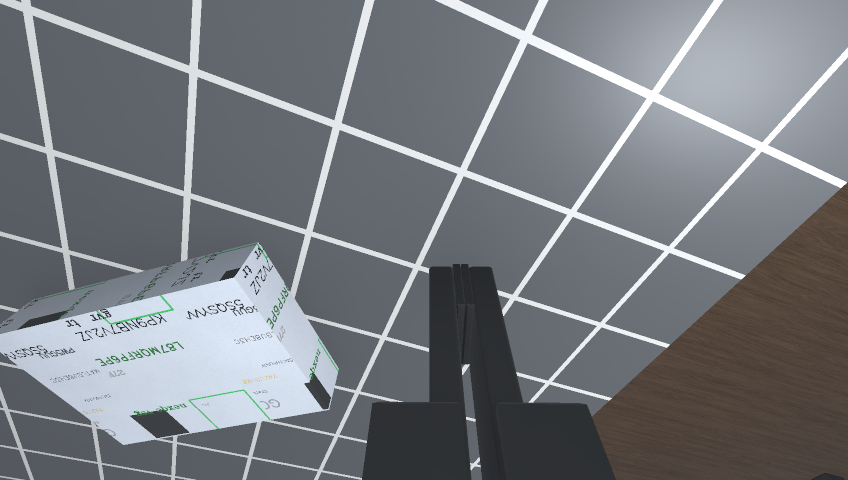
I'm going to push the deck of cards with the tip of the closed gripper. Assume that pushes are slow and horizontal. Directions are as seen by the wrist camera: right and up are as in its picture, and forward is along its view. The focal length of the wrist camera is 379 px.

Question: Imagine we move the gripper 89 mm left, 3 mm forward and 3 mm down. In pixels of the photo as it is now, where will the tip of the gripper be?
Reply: [184, 300]

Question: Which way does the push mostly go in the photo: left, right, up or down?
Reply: left

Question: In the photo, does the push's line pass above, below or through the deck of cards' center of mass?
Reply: Above it

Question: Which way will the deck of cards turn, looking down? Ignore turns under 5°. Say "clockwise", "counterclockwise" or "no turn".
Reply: counterclockwise
